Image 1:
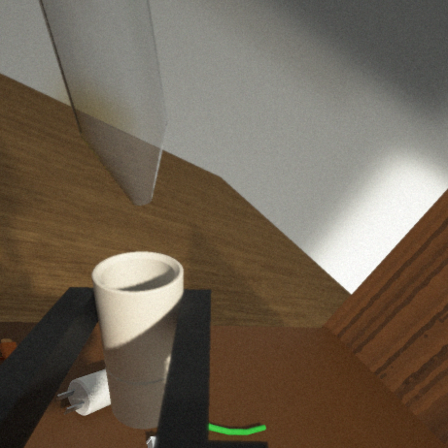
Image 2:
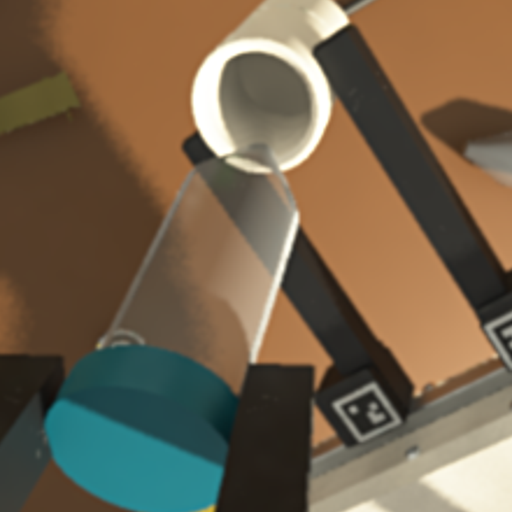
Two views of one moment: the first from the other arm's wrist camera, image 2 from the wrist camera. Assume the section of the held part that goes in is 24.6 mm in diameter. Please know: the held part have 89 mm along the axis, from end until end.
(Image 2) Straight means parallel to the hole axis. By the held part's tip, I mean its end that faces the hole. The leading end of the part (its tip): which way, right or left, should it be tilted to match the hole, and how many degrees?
Left, 2°
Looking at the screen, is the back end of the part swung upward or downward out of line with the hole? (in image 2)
downward
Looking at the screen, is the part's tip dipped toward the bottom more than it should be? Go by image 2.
No
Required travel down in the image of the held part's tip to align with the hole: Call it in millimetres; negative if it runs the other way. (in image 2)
-2.2
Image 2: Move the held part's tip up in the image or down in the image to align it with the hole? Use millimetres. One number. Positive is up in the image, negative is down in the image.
2.2
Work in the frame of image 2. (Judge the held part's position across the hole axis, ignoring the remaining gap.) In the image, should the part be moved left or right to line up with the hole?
Left
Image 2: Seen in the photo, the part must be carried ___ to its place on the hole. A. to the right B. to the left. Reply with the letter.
B
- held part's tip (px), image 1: (141, 201)
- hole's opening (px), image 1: (138, 270)
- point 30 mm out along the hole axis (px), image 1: (132, 188)
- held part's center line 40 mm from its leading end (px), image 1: (107, 52)
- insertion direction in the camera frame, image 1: [-0.03, 0.85, 0.53]
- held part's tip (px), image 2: (261, 155)
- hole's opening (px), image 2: (257, 108)
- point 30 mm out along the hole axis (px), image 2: (230, 147)
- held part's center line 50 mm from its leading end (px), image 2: (204, 295)
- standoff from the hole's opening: 27.7 mm
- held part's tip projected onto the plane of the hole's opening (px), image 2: (282, 118)
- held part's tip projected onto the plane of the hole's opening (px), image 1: (146, 277)
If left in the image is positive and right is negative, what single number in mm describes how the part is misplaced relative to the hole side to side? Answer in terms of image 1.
-2.8 mm
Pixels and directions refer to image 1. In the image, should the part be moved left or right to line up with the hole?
Left
